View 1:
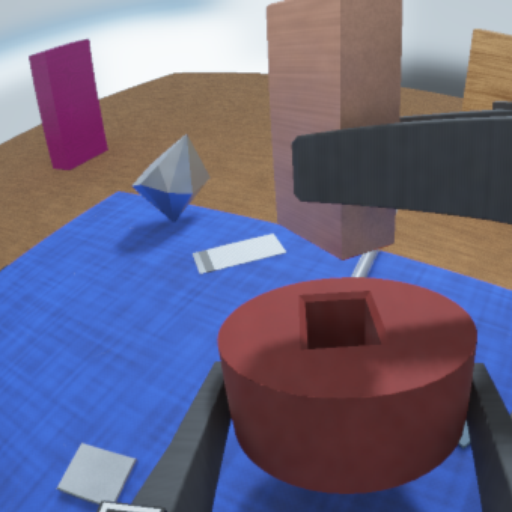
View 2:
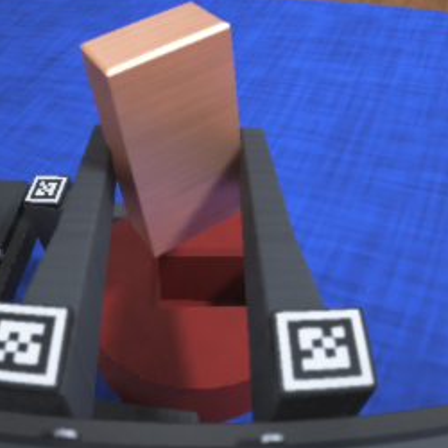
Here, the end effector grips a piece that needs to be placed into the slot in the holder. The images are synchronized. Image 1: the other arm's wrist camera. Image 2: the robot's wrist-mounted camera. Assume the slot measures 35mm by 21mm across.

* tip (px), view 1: [332, 234]
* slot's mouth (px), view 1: [339, 316]
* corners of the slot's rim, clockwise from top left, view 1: [304, 296], [365, 293], [382, 340], [307, 345]
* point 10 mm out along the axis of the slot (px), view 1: [338, 286]
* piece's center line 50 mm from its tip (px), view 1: [330, 45]
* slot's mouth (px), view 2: [209, 277]
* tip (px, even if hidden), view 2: [187, 216]
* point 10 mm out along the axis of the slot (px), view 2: [211, 259]
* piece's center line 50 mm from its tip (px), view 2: [161, 76]
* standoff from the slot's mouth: 28.3 mm
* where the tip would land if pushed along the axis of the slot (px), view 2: [186, 272]
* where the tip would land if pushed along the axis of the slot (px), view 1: [335, 328]
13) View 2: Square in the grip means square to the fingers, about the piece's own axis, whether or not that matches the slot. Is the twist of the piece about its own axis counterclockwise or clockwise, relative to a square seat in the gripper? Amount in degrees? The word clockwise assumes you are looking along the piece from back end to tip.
counterclockwise, 31°
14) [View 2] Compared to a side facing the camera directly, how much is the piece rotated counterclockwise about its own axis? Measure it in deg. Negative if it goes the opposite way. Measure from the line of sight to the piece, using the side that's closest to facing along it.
+23
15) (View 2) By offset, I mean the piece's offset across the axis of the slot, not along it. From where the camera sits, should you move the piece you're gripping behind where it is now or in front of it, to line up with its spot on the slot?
In front
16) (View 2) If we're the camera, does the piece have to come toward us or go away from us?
toward us
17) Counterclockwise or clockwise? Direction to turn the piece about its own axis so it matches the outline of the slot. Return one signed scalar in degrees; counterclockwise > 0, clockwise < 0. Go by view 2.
-31
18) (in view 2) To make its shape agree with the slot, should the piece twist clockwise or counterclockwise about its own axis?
clockwise
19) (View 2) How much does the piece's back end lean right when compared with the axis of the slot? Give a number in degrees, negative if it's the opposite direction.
-8
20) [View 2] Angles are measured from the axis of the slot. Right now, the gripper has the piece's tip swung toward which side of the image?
Right
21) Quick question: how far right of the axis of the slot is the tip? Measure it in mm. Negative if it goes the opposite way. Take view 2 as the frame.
-7.8
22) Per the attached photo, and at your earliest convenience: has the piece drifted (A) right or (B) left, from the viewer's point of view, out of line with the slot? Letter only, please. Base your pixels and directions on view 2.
B
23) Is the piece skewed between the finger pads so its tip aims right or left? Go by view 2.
right
